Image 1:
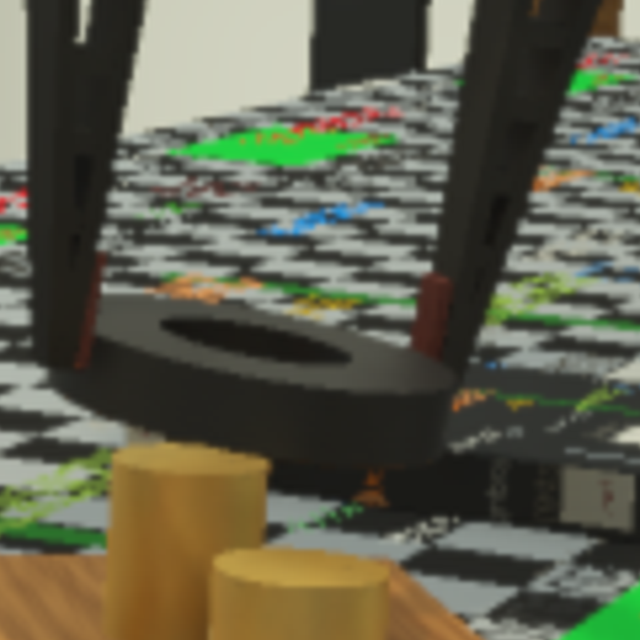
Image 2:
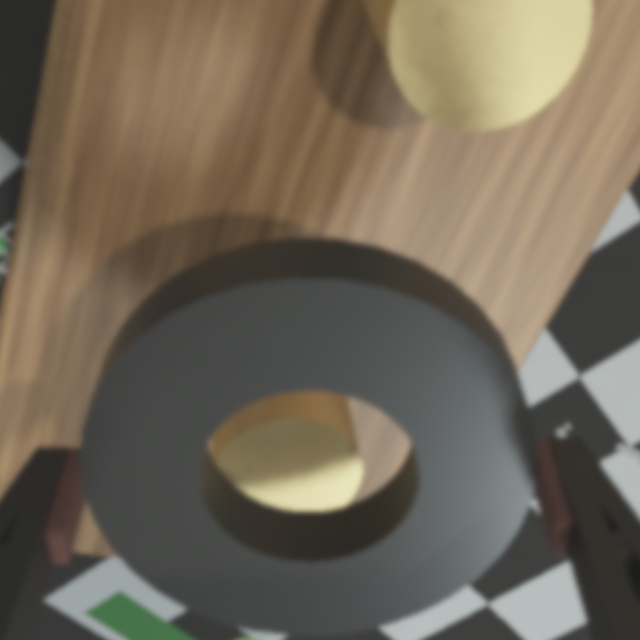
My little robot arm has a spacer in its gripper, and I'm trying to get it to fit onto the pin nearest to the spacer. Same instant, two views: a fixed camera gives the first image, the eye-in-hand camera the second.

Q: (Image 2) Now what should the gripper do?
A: Tilt the spacer's tail end 5° to the right and 5° away from the viewer, pivoting on its leading end. Move the spacer 3.7 mm to the left and 15.9 mm away from the viewer. Then slide it straight on.
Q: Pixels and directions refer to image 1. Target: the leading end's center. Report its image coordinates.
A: (243, 414)
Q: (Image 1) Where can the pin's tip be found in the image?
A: (189, 459)
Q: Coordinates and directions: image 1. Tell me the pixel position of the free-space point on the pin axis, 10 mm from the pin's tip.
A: (193, 387)
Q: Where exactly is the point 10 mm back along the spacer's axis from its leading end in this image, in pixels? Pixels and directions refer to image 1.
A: (256, 341)
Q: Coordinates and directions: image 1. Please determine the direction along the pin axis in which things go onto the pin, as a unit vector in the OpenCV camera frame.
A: [-0.05, 1.00, 0.04]
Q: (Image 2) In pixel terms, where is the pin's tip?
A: (288, 476)
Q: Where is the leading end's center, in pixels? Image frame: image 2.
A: (309, 432)
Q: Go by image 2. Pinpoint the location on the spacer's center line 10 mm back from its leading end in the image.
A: (309, 482)
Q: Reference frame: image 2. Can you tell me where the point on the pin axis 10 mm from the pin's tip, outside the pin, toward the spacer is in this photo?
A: (294, 525)
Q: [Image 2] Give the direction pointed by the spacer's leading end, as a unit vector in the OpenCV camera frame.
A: [-0.02, -0.61, 0.79]
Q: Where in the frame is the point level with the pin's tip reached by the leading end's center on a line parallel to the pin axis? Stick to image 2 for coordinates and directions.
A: (302, 387)
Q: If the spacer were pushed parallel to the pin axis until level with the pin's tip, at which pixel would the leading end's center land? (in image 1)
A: (239, 483)
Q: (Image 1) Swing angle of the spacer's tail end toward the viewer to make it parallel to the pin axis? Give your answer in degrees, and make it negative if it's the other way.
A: 0
